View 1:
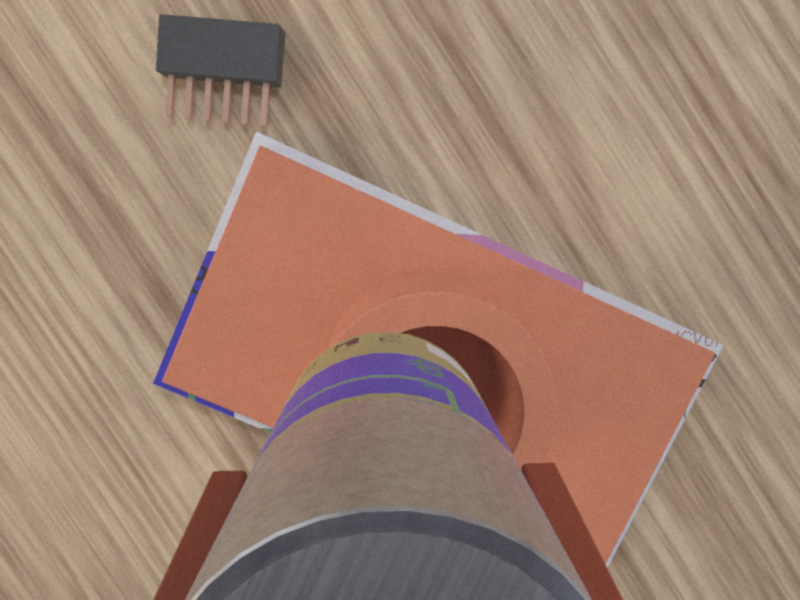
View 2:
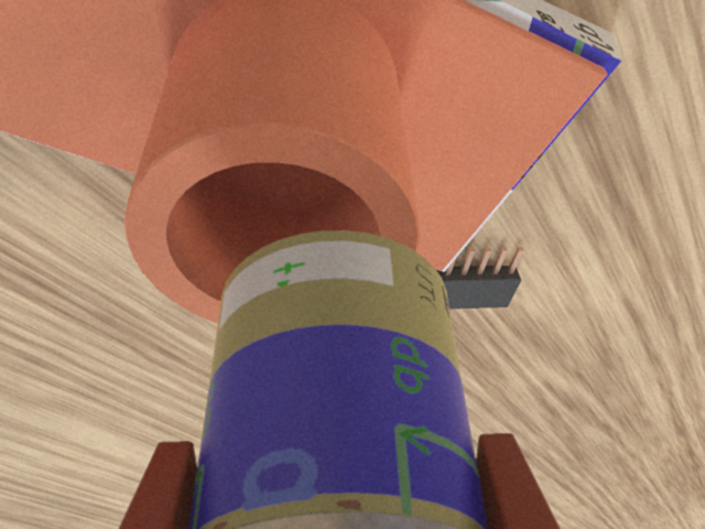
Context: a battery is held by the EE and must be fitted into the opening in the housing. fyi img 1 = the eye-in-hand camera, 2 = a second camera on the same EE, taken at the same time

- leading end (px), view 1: (384, 429)
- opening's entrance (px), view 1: (434, 414)
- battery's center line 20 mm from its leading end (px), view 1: (385, 481)
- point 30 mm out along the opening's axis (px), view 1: (453, 485)
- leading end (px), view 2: (334, 309)
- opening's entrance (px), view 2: (275, 247)
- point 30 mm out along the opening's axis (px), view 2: (262, 417)
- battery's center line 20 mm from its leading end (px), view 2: (336, 432)
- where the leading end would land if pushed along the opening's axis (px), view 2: (333, 252)
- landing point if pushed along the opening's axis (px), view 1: (384, 408)
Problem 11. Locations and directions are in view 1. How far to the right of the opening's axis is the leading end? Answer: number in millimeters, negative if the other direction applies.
-9.0
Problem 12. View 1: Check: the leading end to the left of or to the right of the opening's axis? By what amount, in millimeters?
9.0 mm left
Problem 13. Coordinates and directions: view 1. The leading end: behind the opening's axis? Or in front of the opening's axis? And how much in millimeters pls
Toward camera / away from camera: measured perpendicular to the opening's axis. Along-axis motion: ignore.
2.7 mm in front
